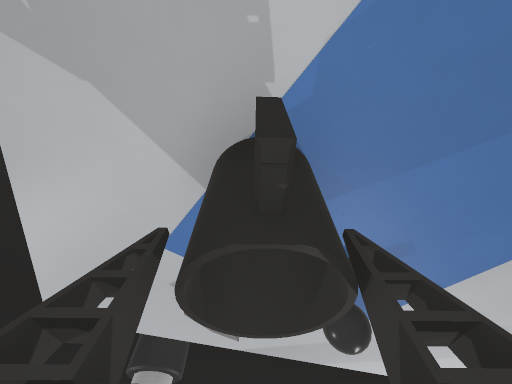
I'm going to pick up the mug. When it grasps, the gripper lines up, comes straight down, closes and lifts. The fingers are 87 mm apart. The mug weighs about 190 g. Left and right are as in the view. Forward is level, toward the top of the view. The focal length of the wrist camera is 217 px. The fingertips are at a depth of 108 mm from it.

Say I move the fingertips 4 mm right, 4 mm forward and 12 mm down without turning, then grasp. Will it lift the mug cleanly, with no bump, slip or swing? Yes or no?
Yes
